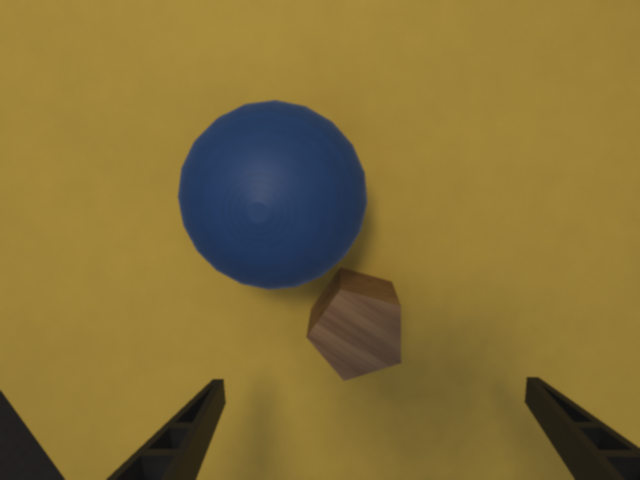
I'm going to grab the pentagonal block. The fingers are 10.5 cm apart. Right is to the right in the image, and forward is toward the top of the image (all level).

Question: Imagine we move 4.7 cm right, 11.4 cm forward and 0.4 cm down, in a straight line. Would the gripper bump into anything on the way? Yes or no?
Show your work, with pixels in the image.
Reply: Path of the gripper's tip: [372, 390] to [542, 41]
Height above the table: 6.7 cm to 6.2 cm
After 4.5 cm, a finger hits the ball at [261, 267].
Answer: Yes
